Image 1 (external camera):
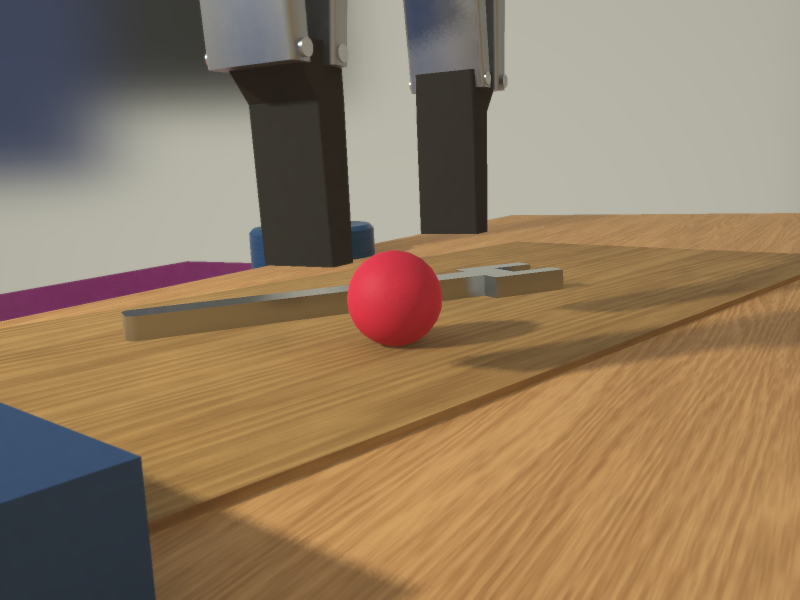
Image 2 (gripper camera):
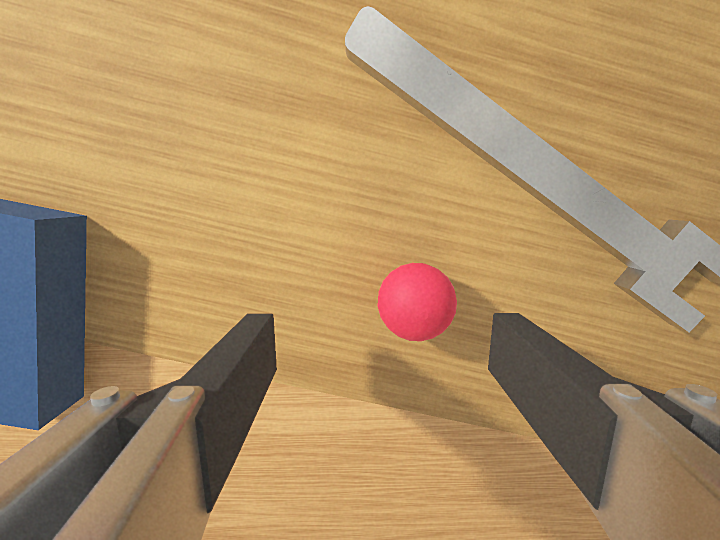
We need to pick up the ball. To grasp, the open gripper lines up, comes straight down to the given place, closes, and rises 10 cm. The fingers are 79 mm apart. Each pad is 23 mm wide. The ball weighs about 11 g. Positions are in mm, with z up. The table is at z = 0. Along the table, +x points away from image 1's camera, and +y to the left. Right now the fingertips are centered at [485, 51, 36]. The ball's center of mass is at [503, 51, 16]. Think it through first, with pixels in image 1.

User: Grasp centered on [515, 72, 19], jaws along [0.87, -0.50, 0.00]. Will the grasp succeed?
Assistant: Open fingertips: [264, 307] and [391, 273]
Their height above the table: 19 mm
Way in: clear.
The fingers overlap it by 8 mm from their tips.
They only catch its edge, so the first finger pushes it aside.
Answer: No
